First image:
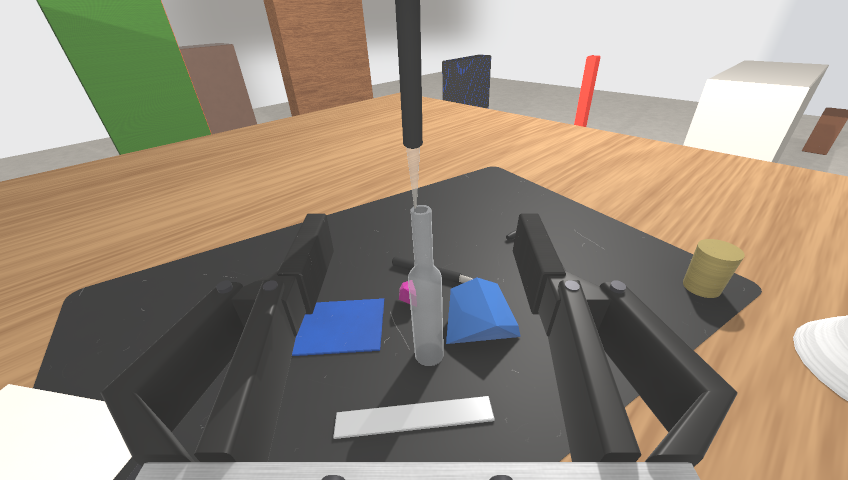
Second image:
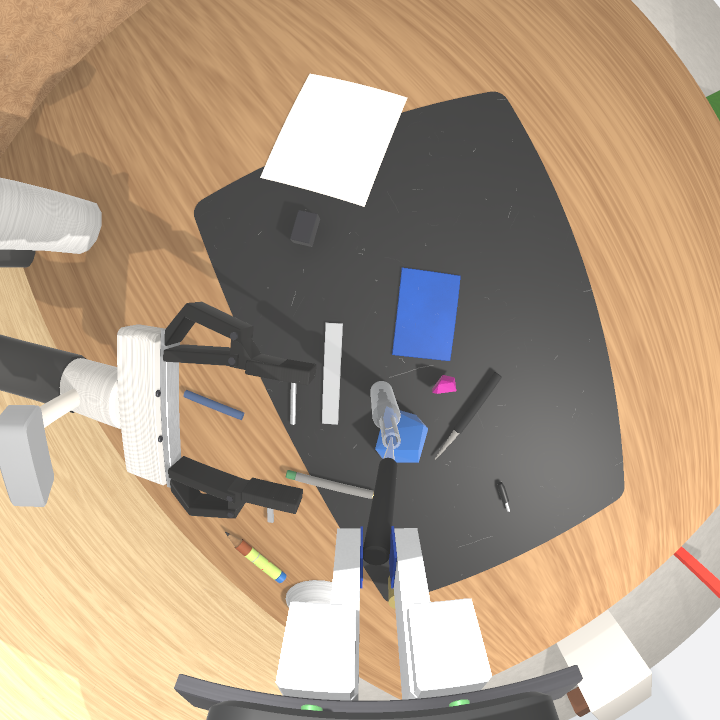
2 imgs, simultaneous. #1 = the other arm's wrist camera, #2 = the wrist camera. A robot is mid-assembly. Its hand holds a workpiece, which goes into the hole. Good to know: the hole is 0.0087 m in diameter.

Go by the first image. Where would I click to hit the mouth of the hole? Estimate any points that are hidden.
[420, 209]

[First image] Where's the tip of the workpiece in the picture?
[415, 207]

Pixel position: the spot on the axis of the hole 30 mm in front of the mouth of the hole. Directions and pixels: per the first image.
[418, 162]

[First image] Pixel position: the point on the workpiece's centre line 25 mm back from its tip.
[414, 170]

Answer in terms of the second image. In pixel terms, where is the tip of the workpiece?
[391, 437]

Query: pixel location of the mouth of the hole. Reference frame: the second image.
[391, 441]

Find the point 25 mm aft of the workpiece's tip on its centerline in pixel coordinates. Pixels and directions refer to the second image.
[389, 453]

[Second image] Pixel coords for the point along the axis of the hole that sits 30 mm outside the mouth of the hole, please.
[395, 459]

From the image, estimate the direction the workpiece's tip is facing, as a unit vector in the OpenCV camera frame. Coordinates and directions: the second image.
[0.13, -0.18, 0.98]

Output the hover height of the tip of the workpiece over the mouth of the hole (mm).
2

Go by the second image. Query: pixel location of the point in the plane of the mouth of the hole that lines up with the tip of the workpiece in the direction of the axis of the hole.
[391, 436]

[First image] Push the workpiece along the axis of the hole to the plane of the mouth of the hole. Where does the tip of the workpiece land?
[415, 210]

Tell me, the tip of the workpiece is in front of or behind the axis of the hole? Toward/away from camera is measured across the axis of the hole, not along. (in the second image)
In front

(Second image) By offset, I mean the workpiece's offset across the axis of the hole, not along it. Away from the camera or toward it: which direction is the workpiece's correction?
Away from the camera.

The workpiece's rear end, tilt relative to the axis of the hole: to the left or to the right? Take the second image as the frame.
Left

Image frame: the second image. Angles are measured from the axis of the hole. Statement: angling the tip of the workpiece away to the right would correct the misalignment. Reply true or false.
false

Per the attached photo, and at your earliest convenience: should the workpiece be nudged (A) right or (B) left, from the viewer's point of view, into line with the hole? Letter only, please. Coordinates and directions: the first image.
A

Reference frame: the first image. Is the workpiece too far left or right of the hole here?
left
